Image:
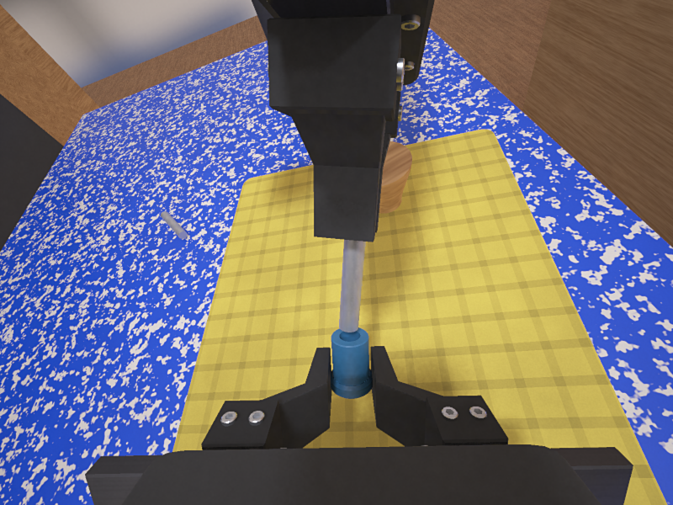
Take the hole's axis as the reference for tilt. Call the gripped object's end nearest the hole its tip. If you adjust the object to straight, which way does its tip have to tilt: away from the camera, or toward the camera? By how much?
Toward the camera, 3 degrees
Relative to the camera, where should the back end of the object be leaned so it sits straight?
Away from the camera
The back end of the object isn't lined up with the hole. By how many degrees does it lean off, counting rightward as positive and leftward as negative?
+5°
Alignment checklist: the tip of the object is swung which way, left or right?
left
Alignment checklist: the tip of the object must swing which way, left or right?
right
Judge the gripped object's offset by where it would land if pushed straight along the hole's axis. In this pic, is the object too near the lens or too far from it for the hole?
Too far
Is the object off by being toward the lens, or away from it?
Away from the lens, 2 mm.
